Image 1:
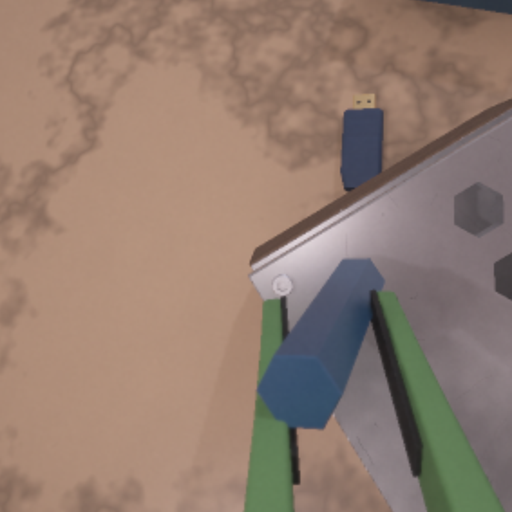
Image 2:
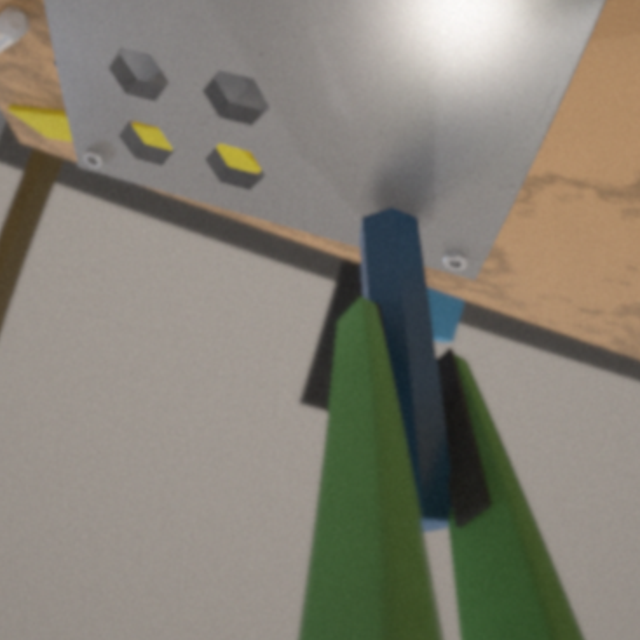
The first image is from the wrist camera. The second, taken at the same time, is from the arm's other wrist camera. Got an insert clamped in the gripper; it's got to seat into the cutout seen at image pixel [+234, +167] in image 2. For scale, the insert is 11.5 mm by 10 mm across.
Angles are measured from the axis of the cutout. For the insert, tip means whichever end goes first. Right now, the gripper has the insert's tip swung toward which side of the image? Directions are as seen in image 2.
Left

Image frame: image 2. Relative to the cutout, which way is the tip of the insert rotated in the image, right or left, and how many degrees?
Left, 17.5 degrees
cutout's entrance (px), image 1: (478, 209)
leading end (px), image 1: (358, 281)
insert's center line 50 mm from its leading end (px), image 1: (304, 380)
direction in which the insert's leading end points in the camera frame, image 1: [0.29, -0.16, 0.94]
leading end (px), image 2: (387, 225)
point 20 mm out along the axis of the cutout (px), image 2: (193, 247)
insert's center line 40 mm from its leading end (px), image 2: (409, 439)
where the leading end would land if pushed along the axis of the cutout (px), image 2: (391, 213)
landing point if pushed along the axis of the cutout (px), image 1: (356, 279)
